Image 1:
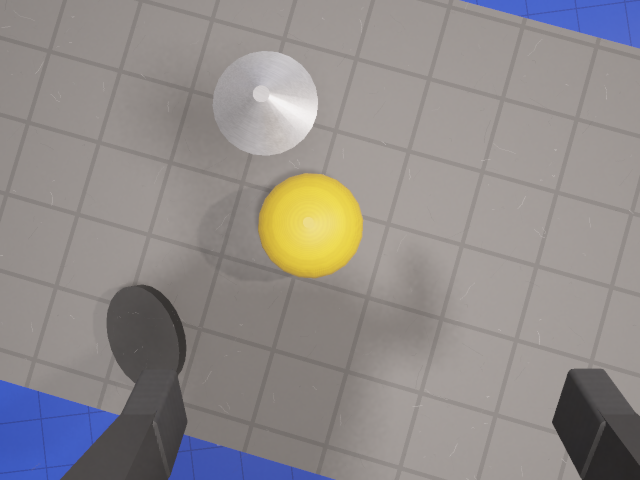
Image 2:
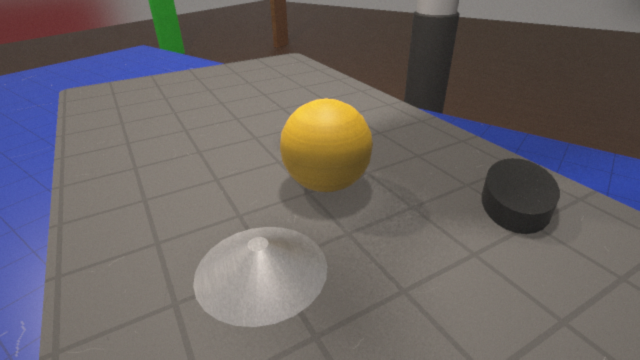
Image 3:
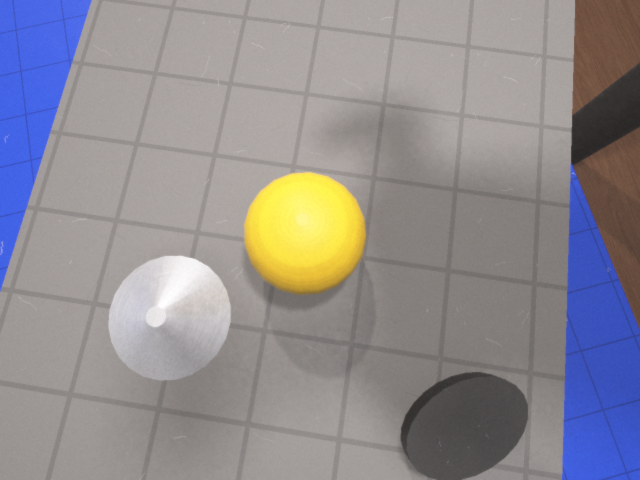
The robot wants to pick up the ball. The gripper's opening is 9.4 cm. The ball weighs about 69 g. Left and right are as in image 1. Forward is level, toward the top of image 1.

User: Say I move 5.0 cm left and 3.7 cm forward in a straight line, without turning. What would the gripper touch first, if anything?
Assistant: Nothing
